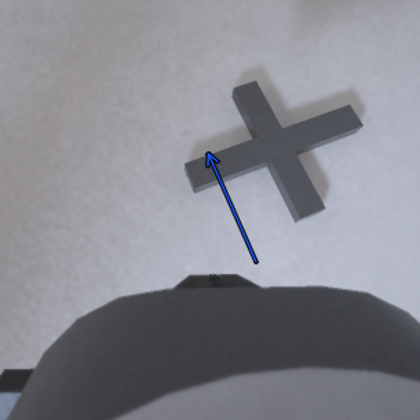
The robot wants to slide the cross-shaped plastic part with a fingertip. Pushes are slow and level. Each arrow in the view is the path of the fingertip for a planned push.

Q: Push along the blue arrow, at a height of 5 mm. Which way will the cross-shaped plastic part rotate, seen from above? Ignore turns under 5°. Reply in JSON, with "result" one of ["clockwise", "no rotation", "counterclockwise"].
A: {"result": "clockwise"}
